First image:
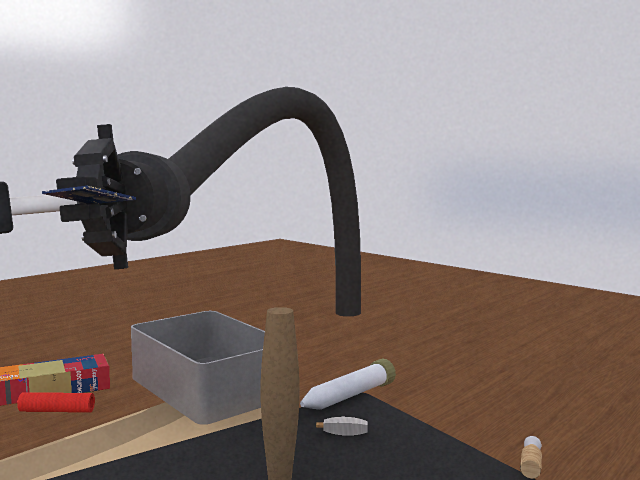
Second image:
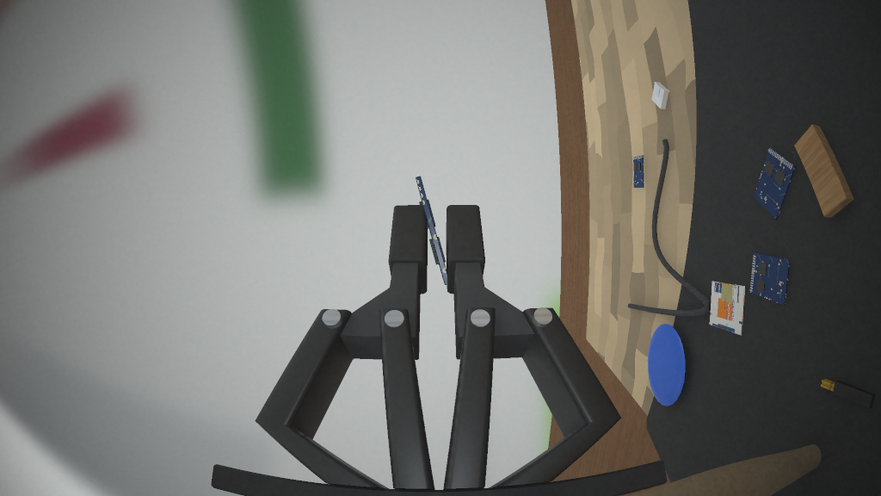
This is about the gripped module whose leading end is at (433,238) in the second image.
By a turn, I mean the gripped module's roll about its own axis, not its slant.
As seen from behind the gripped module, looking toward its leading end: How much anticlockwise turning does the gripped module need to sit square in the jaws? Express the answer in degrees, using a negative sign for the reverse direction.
-15
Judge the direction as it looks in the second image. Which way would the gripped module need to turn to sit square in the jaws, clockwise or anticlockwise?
clockwise
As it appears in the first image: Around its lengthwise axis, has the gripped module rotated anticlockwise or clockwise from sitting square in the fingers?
clockwise
